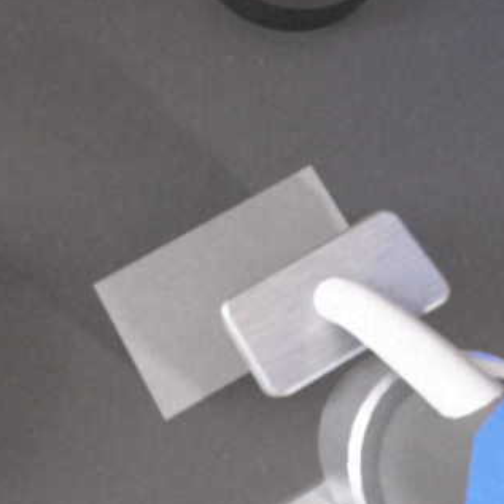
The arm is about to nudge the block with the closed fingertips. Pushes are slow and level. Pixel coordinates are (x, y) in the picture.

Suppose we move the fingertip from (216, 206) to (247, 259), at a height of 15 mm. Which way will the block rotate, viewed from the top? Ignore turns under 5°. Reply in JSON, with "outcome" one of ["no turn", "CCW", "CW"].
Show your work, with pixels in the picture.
In the picture, it goes mostly down.
The center of mass is at (229, 296). Projected to the push's height, it's at (224, 300).
The push's line passes right of the center of mass.
Pushing down, right of the center of mass, turns it clockwise.
Answer: {"outcome": "CW"}
